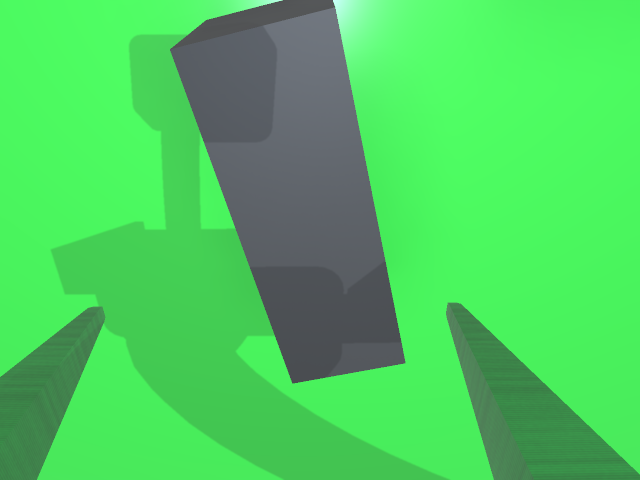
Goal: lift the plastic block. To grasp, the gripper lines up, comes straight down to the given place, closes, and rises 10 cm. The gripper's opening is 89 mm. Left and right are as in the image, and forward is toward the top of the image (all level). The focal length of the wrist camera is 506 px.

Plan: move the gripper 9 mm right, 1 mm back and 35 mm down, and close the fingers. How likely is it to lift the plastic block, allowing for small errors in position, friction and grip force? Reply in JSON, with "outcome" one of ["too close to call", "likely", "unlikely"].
{"outcome": "unlikely"}

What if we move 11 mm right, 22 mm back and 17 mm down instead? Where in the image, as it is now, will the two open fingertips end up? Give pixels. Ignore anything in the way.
(174, 330) and (459, 326)

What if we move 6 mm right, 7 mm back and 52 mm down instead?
(176, 234) and (426, 231)
